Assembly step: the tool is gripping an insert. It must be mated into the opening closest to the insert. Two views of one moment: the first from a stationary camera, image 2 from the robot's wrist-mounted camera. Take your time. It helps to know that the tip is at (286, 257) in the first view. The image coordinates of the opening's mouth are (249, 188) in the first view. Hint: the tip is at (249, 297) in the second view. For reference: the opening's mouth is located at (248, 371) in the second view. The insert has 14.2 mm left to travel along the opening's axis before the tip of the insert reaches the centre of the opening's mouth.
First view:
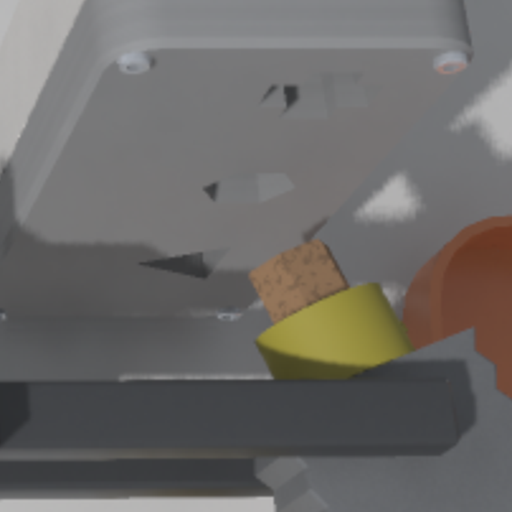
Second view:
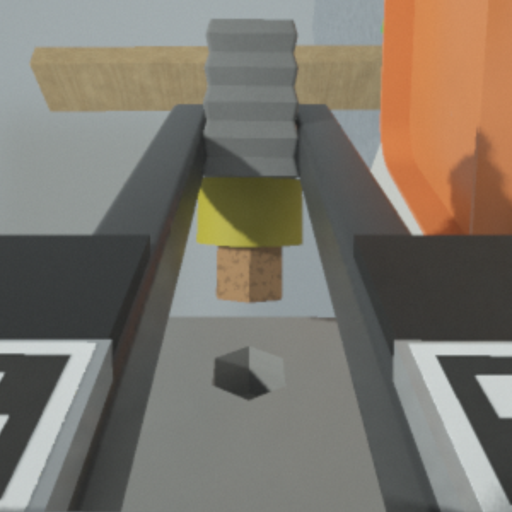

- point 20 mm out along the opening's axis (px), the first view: (262, 287)
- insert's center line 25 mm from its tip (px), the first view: (350, 377)
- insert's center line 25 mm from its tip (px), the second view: (250, 184)
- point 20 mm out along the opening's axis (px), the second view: (248, 285)
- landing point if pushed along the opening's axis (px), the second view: (249, 355)
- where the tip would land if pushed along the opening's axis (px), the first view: (276, 188)
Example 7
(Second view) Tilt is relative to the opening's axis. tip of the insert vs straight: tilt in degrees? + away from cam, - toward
-21°
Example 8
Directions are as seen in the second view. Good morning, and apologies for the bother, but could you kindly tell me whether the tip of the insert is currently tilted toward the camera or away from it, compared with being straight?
Toward
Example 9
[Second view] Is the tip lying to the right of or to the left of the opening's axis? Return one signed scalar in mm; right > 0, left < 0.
0.2
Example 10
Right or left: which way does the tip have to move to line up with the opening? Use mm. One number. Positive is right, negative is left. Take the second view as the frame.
-0.2
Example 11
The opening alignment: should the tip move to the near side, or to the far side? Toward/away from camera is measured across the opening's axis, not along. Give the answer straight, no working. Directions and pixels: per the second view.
near side
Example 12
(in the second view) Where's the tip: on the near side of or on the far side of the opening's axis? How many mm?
5.5 mm to the far side
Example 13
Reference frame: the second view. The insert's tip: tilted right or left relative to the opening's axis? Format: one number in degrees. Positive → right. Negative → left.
-1
